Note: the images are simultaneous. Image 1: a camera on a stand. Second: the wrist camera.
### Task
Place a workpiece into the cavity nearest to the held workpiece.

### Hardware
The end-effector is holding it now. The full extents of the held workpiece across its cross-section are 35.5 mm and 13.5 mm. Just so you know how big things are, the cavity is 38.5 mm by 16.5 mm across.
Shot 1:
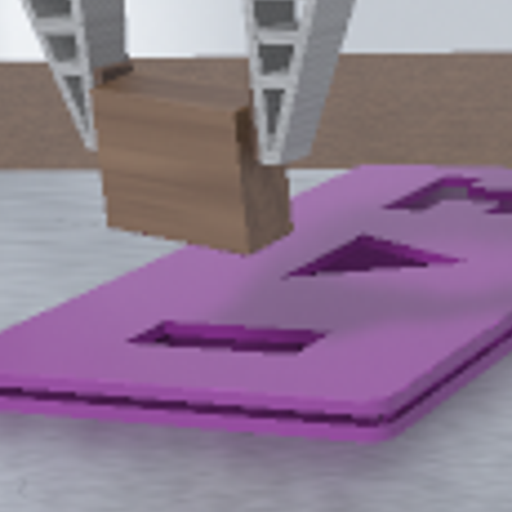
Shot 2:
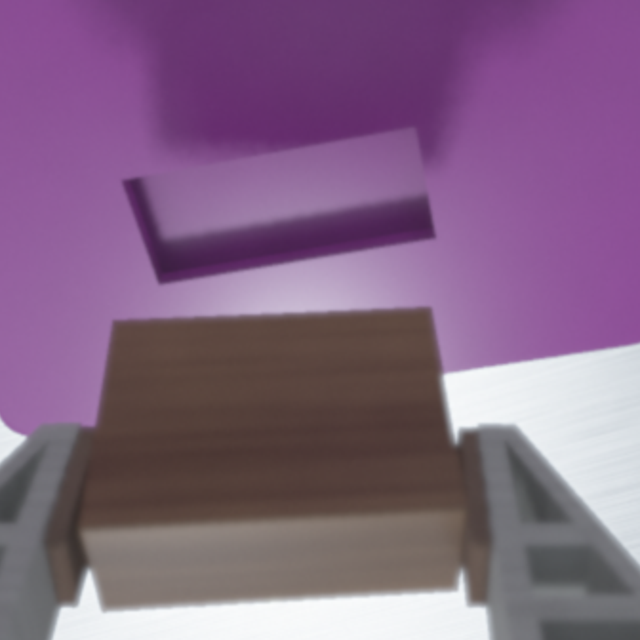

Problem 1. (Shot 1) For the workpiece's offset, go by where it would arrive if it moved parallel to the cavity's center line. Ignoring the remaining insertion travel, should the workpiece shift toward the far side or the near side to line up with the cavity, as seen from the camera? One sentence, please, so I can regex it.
It should shift toward the far side.

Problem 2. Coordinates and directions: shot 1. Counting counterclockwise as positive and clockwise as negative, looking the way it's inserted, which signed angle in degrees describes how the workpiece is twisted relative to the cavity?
-11°

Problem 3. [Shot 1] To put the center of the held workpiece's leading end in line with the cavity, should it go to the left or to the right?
right

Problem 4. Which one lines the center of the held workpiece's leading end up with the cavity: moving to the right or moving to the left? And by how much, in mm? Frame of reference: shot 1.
3.7 mm right

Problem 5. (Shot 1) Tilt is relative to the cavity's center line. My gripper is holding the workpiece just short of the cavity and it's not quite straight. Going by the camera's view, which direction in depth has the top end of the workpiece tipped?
Toward the camera
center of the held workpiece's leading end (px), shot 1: (199, 230)
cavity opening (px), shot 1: (227, 337)
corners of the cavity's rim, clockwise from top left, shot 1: (121, 342), (164, 320), (333, 331), (295, 355)
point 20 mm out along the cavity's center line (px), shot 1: (219, 239)
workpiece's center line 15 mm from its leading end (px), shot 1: (191, 157)
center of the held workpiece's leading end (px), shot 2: (276, 355)
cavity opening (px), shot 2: (281, 209)
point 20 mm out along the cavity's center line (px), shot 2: (269, 294)
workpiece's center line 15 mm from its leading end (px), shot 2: (277, 454)
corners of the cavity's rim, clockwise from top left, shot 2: (121, 180), (415, 127), (436, 238), (158, 285)
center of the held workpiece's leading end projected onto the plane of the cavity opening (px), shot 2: (288, 250)
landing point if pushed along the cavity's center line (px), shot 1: (209, 345)

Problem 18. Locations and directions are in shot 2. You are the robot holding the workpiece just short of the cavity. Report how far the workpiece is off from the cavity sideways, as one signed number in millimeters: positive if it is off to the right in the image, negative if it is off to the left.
+1.6 mm
